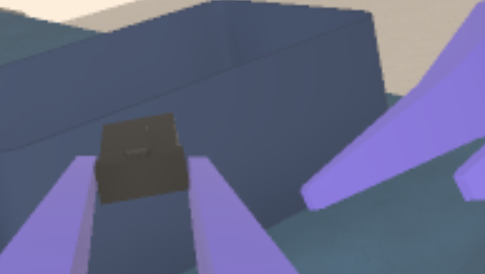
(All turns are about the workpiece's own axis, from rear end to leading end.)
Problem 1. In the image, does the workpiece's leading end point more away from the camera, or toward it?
Away

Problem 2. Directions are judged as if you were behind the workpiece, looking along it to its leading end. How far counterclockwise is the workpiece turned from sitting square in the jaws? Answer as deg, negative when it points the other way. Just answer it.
10.7
